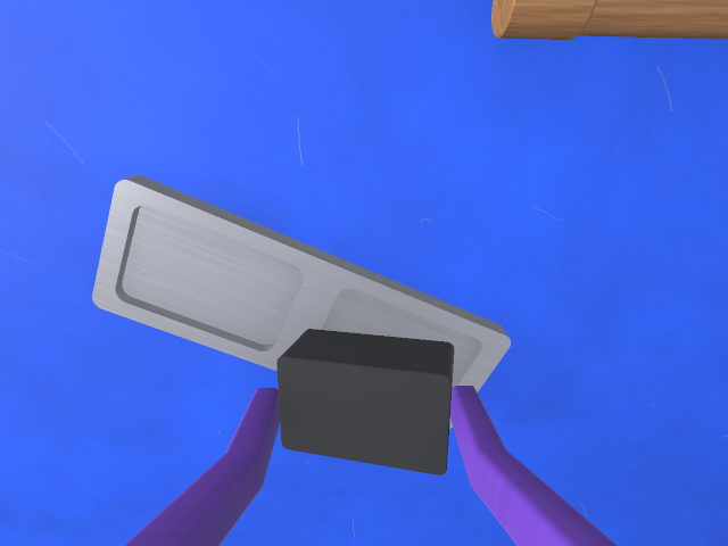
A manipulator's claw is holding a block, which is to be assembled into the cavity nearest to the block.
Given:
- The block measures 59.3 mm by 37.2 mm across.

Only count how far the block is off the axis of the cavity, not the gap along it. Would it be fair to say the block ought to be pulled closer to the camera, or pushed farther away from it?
pulled
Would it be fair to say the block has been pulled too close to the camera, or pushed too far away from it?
pushed
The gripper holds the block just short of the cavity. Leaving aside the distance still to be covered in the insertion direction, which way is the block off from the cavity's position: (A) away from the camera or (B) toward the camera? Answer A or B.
A
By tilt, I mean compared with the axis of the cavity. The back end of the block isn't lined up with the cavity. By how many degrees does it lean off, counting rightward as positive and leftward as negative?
-13°
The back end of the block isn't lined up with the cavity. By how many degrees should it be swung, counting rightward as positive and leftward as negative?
+13°
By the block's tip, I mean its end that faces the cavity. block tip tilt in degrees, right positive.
13
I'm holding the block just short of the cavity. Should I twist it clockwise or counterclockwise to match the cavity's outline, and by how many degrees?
Clockwise, 25 degrees.
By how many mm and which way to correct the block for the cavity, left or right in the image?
8.0 mm right
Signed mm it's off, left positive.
8.0 mm
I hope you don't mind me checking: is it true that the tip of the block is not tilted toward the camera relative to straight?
Yes
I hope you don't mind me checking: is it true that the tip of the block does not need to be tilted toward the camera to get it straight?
No
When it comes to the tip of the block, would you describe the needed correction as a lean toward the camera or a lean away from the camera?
Toward
